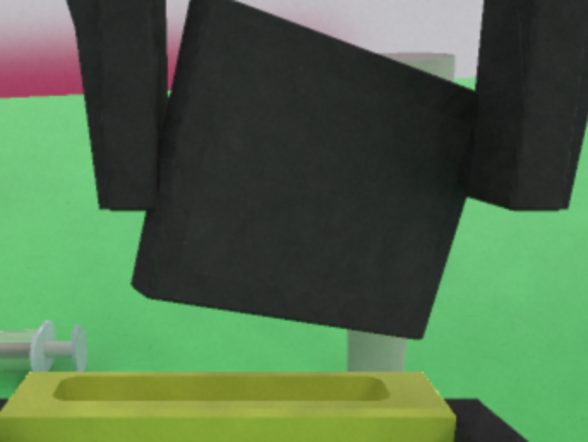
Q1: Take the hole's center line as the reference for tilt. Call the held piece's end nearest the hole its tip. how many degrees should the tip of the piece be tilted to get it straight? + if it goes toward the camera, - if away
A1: -5°

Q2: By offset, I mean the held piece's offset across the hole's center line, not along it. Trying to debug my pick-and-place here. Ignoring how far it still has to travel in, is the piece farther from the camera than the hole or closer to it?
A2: Closer

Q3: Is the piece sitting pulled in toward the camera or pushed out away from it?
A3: Pulled in toward the camera, 3 mm.

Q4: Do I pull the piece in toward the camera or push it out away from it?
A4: Push it out away from the camera, 3 mm.

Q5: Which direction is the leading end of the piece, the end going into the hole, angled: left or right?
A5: left

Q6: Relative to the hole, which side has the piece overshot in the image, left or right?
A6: Right
